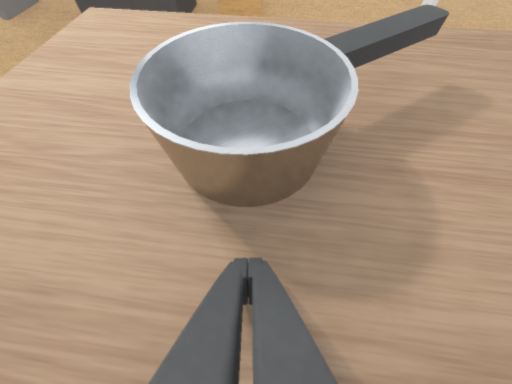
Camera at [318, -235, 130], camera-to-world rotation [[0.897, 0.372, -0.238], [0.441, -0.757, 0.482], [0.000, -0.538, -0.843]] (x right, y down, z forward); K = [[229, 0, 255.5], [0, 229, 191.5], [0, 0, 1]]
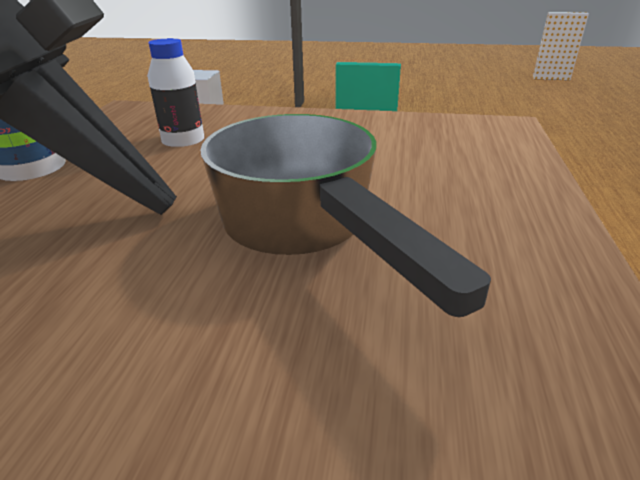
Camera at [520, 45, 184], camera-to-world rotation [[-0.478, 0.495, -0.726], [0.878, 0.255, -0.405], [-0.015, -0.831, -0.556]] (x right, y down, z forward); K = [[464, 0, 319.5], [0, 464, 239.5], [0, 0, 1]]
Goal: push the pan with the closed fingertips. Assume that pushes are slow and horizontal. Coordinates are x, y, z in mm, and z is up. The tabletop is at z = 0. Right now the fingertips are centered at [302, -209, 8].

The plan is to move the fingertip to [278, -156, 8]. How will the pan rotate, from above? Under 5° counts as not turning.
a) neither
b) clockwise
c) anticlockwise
a

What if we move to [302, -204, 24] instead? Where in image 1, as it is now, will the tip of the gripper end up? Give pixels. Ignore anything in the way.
[252, 251]
